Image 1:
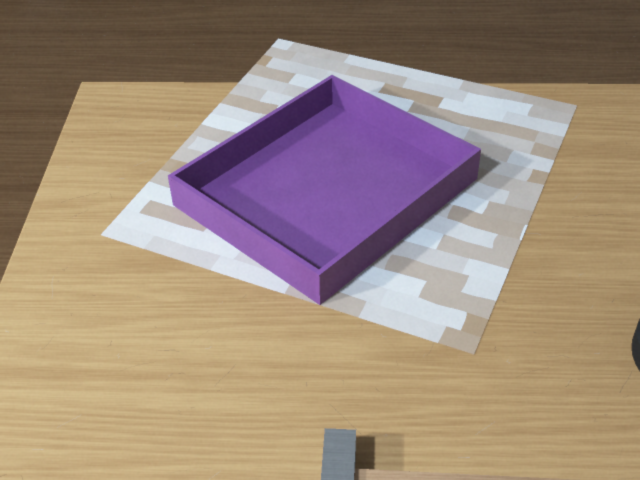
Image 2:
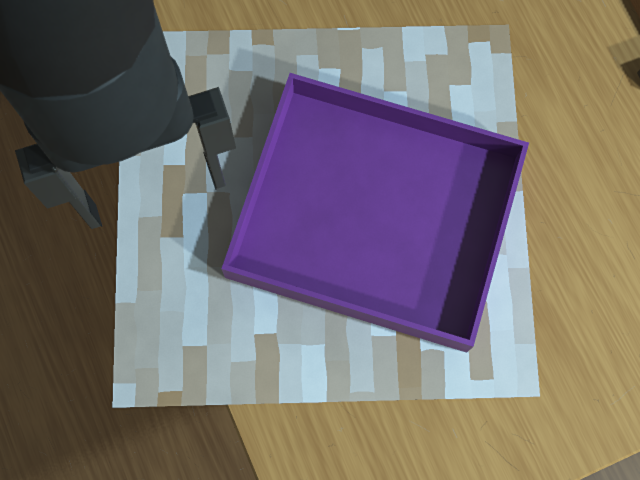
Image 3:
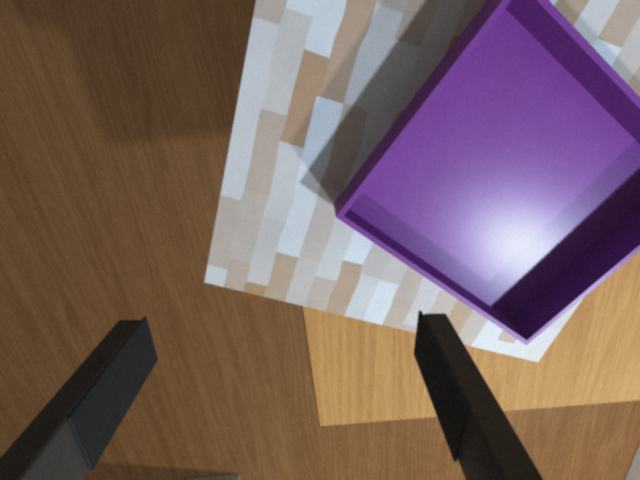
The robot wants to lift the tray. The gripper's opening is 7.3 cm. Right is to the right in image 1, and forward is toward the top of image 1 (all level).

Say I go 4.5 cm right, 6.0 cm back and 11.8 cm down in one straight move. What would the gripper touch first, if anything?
Nothing
